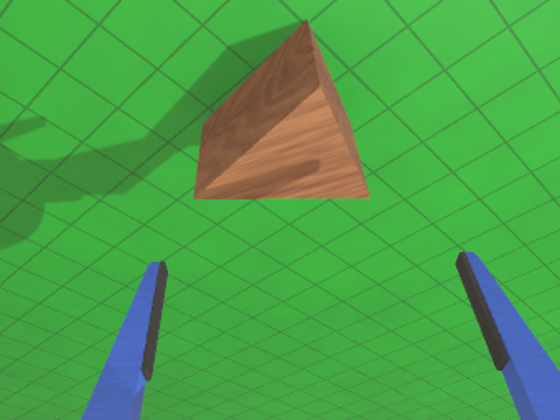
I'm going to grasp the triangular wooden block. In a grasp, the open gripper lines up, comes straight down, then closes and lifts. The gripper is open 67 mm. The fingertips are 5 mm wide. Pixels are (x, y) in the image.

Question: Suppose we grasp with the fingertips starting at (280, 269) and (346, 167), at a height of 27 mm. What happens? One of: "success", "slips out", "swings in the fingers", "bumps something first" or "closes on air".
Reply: bumps something first
